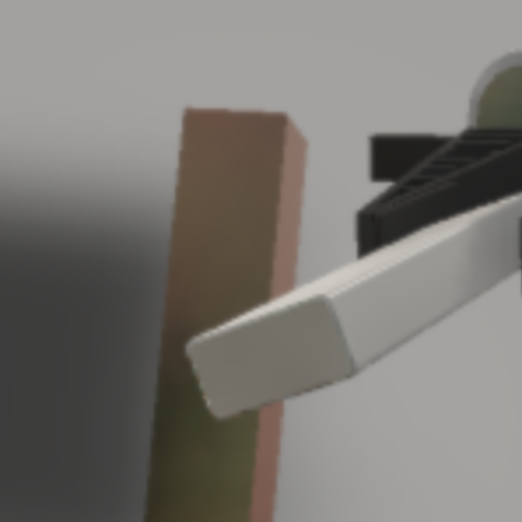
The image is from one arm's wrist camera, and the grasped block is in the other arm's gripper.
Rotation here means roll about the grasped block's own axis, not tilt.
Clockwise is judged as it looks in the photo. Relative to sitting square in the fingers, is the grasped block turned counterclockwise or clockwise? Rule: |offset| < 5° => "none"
counterclockwise
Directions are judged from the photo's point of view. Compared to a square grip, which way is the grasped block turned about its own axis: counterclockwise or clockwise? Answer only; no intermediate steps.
counterclockwise
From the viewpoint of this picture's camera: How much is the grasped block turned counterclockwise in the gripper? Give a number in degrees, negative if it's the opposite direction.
20
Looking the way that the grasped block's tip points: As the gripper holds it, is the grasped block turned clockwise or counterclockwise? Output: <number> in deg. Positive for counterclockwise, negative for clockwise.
-20
